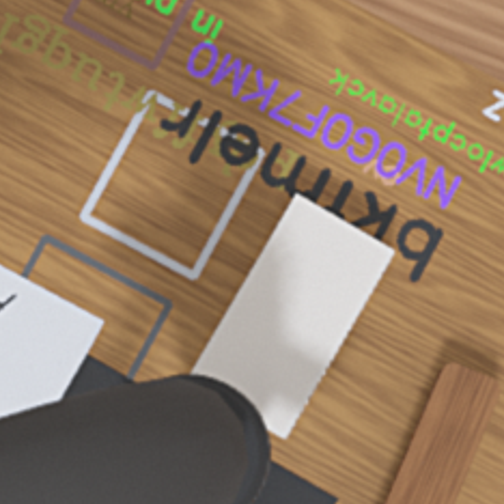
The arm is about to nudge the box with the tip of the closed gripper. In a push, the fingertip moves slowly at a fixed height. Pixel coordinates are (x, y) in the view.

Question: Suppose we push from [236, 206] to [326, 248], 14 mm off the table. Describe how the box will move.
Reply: It slides, and turns clockwise by about 30° (seen from above).
